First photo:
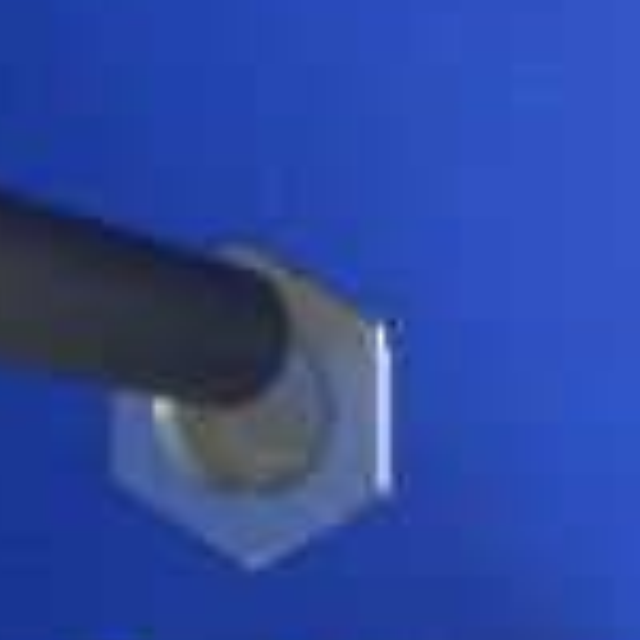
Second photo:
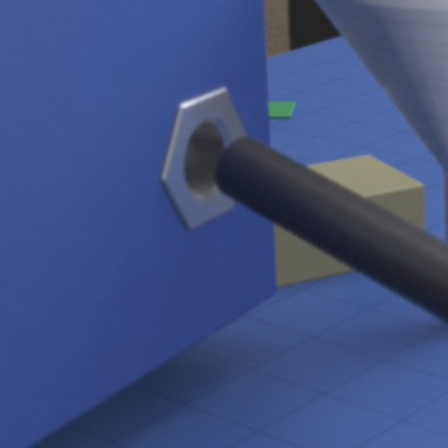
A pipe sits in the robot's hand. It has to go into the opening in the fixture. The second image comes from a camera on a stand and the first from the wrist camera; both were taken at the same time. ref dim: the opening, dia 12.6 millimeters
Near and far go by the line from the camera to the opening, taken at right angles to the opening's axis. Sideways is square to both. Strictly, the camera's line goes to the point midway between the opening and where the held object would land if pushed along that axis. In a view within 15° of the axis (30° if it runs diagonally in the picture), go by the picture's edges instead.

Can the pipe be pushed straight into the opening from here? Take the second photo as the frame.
Not yet. Tilt the pipe's rear end 15° up in the image and 8° away from the camera, pivoting on its tip. Move the pipe 6.9 mm away from the camera. Then push it straight in.
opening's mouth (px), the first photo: (243, 405)
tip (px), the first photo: (224, 336)
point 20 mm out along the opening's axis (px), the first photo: (159, 442)
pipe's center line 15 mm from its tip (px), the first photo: (119, 309)
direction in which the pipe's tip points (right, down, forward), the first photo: [0.55, 0.22, 0.81]
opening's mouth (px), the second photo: (208, 159)
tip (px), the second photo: (239, 166)
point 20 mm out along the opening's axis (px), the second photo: (305, 175)
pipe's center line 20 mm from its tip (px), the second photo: (322, 213)
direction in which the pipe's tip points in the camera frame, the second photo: [-0.73, -0.41, 0.55]
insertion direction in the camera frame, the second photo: [-0.87, -0.17, 0.46]
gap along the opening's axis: 11.0 mm
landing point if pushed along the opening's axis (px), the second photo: (185, 157)
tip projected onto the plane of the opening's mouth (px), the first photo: (267, 321)

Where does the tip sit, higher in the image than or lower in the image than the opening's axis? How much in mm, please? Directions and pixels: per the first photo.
5.3 mm higher
